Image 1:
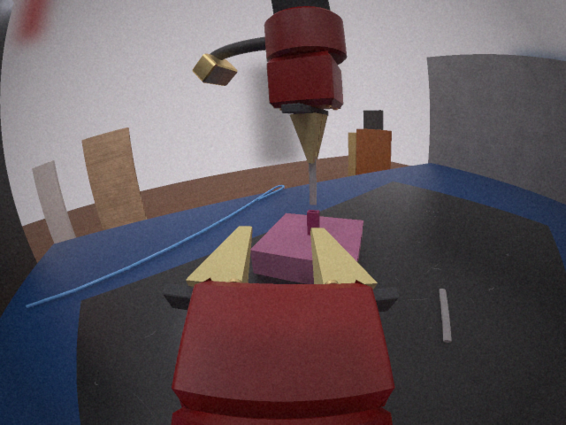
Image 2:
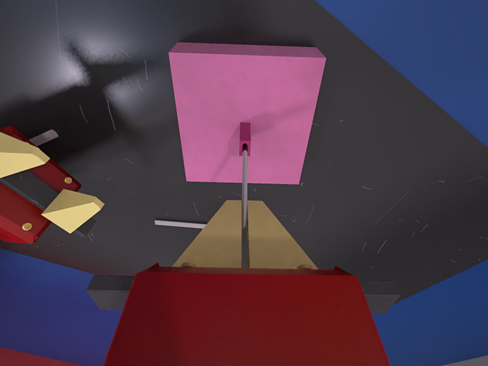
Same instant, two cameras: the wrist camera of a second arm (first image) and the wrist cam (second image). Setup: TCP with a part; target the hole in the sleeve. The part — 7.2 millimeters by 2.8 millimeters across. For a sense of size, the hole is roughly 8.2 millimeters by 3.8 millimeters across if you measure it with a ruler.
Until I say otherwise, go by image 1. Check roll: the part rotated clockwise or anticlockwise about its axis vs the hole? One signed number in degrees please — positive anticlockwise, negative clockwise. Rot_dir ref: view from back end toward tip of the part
0
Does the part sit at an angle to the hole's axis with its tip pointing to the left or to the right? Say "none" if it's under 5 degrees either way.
none
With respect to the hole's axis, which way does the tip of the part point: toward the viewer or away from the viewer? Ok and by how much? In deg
0 degrees
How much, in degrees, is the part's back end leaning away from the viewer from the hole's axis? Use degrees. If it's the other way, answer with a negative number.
0
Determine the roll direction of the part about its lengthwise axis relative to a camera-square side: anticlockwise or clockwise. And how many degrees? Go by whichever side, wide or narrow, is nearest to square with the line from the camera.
Unclear from this view: probably between 58 degrees clockwise and 5 degrees anticlockwise. A closer look or another angle would help.
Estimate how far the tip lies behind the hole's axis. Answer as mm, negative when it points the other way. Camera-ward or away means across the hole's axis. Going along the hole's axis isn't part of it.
0
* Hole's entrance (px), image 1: (313, 211)
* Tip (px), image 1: (313, 204)
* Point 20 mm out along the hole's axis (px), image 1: (313, 191)
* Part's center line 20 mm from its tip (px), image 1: (312, 184)
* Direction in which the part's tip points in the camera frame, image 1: [0.06, 0.92, 0.38]
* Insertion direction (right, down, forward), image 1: [0.06, 0.93, 0.37]
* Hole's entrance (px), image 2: (244, 148)
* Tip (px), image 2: (244, 154)
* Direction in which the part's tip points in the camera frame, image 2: [0.01, -0.64, 0.77]
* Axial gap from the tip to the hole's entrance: 7 mm
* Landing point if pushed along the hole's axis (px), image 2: (244, 148)
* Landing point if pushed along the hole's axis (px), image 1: (313, 211)
